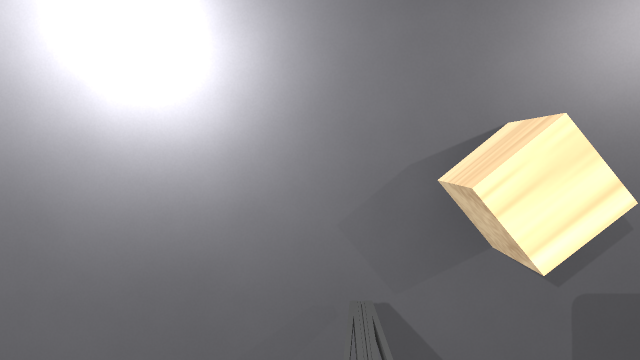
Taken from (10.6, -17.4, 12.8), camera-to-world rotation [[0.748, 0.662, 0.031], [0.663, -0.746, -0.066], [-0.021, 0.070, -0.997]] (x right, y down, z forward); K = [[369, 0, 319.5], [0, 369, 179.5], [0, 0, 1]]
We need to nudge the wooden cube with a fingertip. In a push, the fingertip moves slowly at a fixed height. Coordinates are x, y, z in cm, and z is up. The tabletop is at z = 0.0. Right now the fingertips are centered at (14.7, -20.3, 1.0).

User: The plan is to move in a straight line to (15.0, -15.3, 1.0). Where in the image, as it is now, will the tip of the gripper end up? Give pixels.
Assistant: (472, 197)

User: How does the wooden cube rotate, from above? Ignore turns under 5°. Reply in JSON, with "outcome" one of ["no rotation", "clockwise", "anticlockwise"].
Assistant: {"outcome": "clockwise"}
